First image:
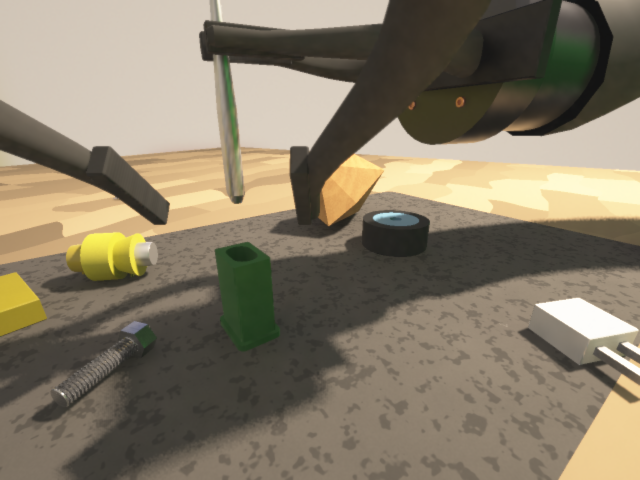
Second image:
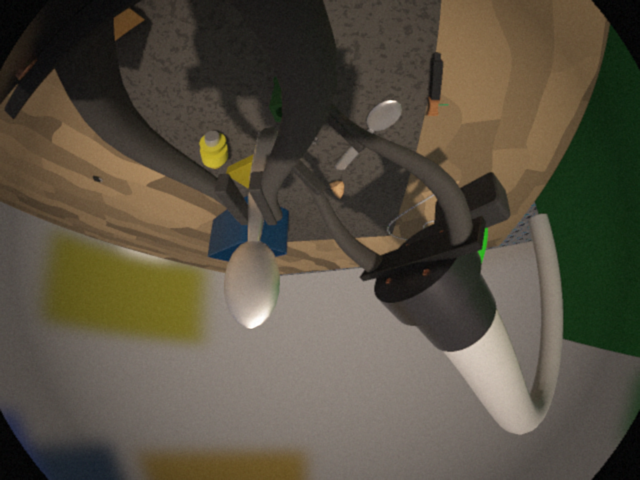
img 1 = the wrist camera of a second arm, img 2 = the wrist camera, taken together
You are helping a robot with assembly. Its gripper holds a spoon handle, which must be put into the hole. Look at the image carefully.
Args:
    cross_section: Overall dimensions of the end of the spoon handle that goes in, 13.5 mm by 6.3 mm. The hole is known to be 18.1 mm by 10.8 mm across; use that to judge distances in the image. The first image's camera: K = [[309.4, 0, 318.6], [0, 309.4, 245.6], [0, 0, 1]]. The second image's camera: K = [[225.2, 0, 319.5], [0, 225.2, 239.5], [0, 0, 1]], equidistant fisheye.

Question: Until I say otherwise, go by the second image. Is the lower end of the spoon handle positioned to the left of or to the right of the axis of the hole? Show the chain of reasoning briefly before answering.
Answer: Leading end at (269, 129), hole at (288, 111)
Gap along the axis ≈ 20.2 mm
Pushed straight in, it lands at (273, 110)
Its miss has a component of 15.0 px left
Scale that way ≈ 1.44 px/mm
Offset = 15.0 / 1.44 = 10.4 mm
So: left
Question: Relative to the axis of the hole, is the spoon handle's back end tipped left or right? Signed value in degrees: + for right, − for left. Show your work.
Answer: Leading end at (269, 129)
50 mm back along its center line: (258, 197)
If it were straight, that would be at (258, 197)
The difference has a component of 0.0 px left
At about 1.89 px/mm, that's 0.0 / 1.89 = 0.0 mm
Its back end leans asin(0.0 / 50) = 0° that way
So: 0
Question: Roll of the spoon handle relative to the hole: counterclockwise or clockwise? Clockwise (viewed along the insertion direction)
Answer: clockwise
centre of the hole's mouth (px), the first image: (241, 253)
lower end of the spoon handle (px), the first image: (236, 201)
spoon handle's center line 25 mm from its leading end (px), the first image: (229, 141)
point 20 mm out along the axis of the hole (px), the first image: (236, 208)
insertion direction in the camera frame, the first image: [0.00, 0.93, 0.38]
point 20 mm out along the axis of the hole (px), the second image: (285, 130)
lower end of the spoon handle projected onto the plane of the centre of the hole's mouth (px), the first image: (241, 244)
